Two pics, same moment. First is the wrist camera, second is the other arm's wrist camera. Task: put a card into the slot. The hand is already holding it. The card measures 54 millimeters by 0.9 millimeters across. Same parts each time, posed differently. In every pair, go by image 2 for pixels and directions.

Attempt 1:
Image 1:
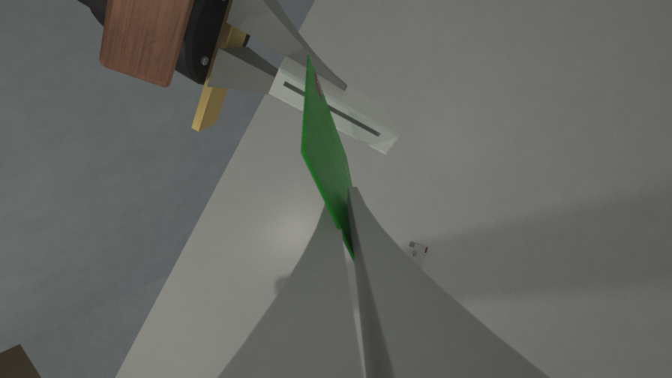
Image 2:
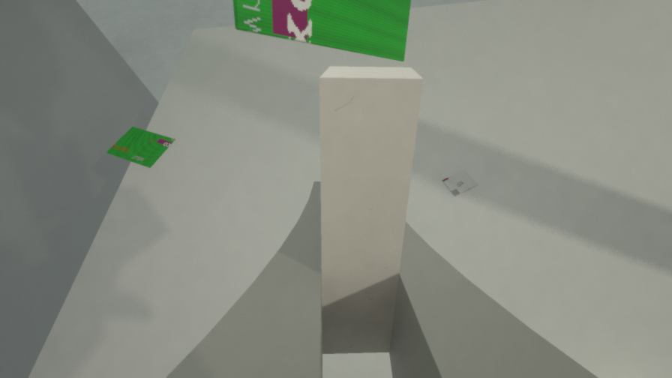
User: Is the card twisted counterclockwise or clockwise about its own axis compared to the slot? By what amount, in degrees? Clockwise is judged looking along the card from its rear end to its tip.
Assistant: 41° clockwise
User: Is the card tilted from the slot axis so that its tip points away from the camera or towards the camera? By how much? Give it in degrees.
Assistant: 2° towards
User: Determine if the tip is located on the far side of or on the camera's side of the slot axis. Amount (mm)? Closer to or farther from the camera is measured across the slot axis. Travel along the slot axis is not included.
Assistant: 3 mm to the camera's side
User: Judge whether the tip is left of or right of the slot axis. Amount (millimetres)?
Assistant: 1 mm right
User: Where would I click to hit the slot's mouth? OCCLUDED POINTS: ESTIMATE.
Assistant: (343, 70)
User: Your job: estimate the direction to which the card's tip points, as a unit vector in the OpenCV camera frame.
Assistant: [-0.04, 0.93, 0.36]

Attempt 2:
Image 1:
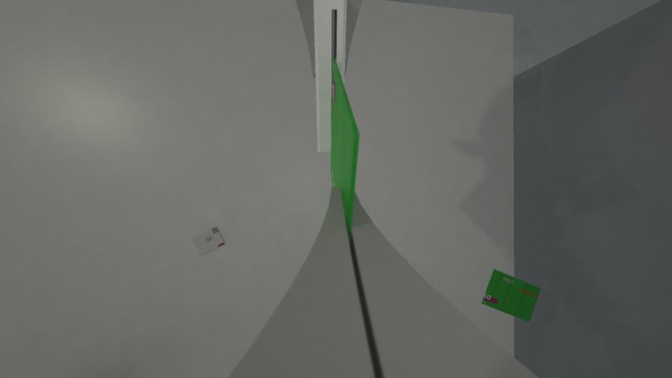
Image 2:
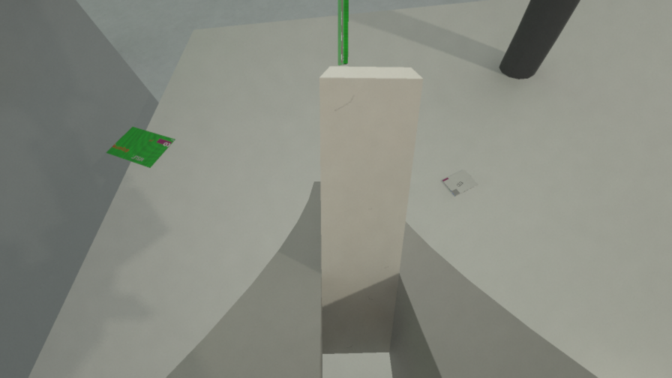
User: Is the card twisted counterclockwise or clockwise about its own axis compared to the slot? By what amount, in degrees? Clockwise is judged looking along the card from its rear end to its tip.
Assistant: 1° clockwise
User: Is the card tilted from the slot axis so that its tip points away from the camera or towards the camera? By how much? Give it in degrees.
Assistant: 1° away
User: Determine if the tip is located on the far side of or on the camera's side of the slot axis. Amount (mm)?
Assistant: 17 mm to the far side
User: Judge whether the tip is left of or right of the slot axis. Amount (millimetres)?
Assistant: 1 mm left
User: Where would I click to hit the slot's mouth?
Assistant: (343, 70)
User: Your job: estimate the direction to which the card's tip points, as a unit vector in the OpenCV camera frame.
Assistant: [0.01, 0.91, 0.41]

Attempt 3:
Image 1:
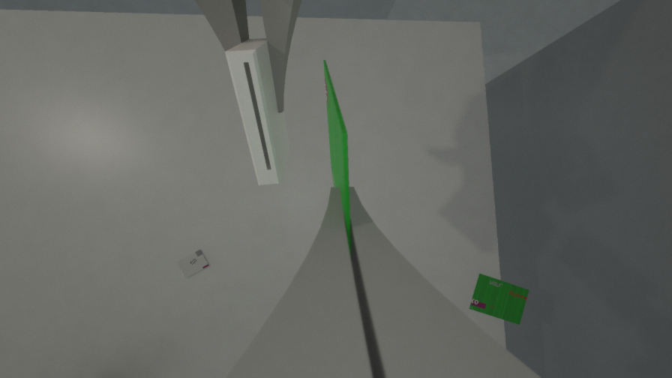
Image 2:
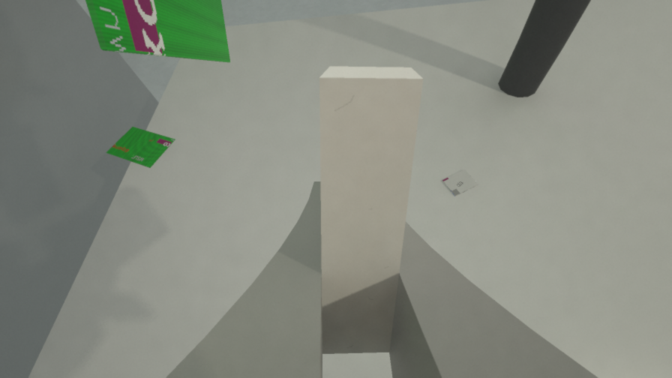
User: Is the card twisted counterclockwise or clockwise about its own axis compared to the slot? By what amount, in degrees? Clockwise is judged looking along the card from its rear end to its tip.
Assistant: 0°
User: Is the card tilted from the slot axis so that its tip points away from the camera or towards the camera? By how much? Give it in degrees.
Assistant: 0°
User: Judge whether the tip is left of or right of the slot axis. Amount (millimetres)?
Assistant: 34 mm left
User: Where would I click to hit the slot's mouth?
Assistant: (343, 70)
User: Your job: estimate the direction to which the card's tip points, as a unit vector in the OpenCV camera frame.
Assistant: [0.01, 0.92, 0.39]

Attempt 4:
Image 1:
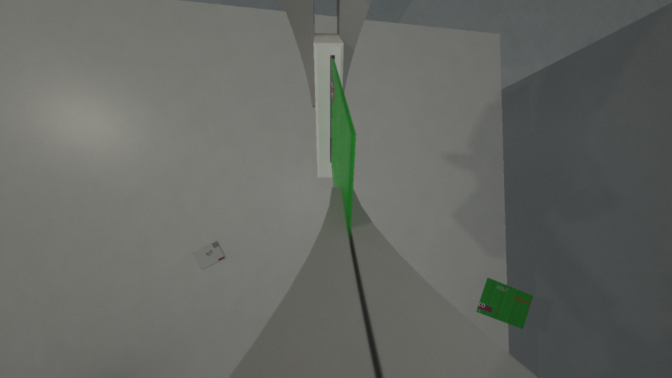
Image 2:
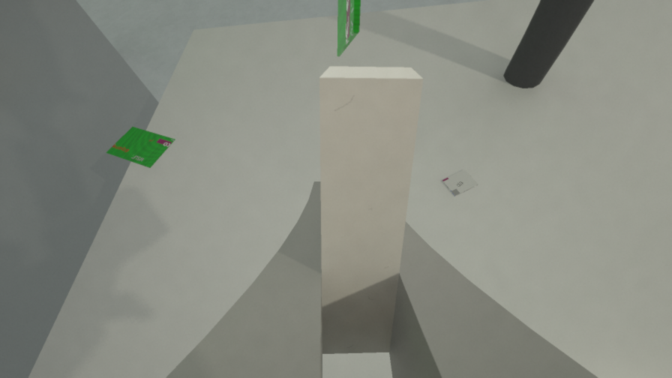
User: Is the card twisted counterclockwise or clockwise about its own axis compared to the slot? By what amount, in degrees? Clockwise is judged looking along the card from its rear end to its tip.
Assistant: 0°
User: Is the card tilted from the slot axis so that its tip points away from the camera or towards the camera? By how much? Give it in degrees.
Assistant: 0°
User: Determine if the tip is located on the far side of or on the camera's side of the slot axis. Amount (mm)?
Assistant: 0 mm
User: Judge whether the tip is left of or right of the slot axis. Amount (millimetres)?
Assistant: 0 mm
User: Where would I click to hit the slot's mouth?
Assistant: (343, 70)
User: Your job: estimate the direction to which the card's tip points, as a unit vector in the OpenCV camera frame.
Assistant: [-0.01, 0.92, 0.38]

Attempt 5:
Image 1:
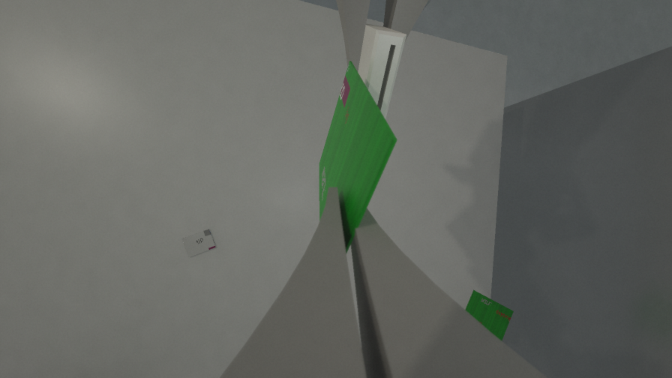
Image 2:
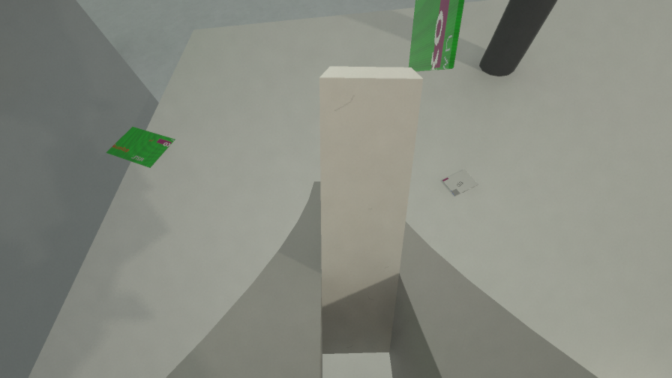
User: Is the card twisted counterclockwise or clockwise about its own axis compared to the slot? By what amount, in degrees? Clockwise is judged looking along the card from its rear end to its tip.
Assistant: 8° clockwise
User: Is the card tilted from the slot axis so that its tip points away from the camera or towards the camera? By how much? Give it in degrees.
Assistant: 0°
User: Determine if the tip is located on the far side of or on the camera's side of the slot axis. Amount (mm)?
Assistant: 12 mm to the far side
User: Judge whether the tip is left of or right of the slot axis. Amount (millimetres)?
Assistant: 20 mm right
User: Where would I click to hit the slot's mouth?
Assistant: (343, 70)
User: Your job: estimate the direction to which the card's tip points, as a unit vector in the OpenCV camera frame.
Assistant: [-0.01, 0.92, 0.38]

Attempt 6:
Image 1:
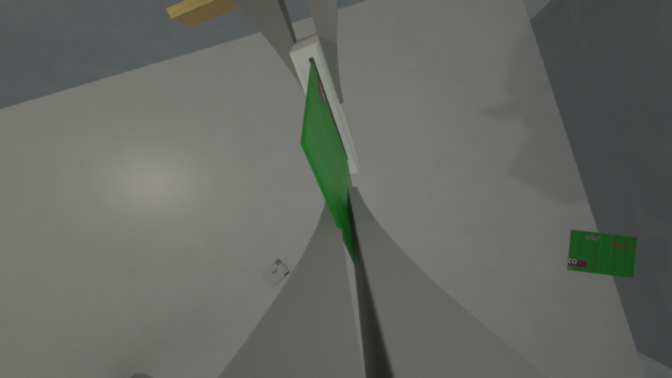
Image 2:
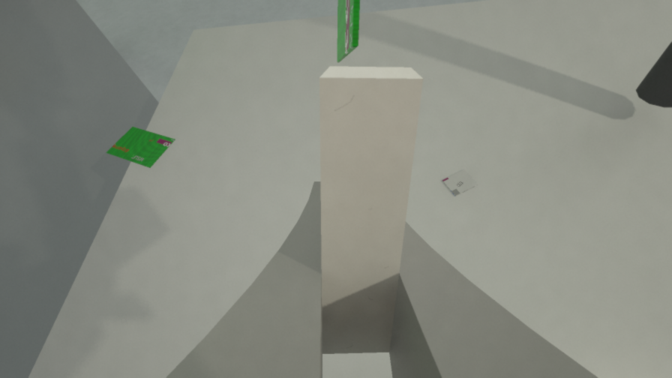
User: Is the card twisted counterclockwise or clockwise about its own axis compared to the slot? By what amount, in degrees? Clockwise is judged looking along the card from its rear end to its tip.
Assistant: 0°
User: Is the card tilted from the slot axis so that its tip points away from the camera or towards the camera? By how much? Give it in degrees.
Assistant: 0°
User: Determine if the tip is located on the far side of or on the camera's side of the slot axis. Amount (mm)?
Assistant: 1 mm to the far side
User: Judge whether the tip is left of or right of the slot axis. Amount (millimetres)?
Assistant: 0 mm
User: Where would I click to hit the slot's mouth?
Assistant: (343, 70)
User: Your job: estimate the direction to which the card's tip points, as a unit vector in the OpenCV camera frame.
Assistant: [-0.01, 0.92, 0.38]
